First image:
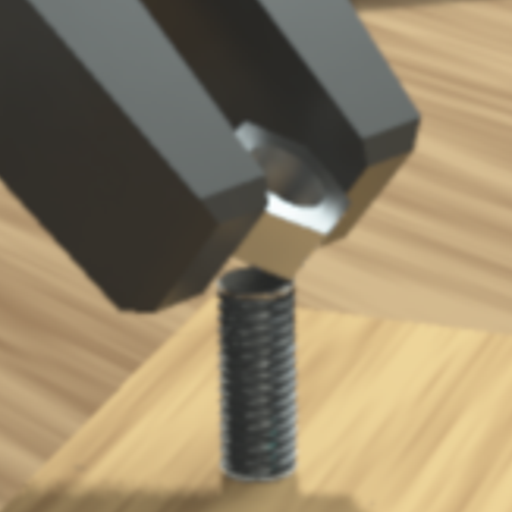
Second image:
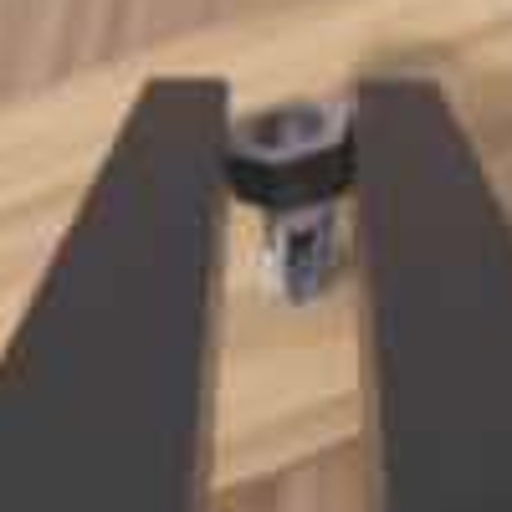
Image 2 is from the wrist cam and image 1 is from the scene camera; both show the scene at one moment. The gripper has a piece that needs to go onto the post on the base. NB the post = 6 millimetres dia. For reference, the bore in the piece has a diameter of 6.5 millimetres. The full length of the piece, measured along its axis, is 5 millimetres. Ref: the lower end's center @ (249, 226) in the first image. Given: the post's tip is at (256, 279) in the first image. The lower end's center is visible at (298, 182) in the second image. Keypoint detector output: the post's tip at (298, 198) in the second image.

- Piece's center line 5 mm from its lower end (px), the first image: (284, 178)
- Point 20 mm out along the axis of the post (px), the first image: (252, 16)
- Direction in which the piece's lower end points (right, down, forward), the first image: [-0.46, 0.68, 0.57]
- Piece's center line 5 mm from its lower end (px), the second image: (287, 129)
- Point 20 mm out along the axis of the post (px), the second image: (300, 77)
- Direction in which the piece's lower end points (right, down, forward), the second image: [0.18, 0.87, 0.46]
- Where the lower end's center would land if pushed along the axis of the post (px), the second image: (297, 204)
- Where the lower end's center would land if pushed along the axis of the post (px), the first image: (250, 277)
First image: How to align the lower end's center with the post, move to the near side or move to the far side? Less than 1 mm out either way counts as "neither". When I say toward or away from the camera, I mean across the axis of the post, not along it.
neither
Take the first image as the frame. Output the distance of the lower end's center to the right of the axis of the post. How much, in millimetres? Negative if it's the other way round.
0
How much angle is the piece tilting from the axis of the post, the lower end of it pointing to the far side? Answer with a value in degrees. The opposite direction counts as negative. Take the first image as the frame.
+16
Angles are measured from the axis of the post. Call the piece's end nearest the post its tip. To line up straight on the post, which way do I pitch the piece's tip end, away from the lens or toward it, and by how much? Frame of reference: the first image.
Toward the lens, 16°
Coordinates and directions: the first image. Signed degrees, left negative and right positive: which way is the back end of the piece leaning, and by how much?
+31°
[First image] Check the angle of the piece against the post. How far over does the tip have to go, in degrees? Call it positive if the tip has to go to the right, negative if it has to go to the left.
+31°
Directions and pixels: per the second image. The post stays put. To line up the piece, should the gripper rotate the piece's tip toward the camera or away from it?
Rotate the tip 33° away from the camera.
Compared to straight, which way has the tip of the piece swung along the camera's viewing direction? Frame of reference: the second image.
Toward the camera
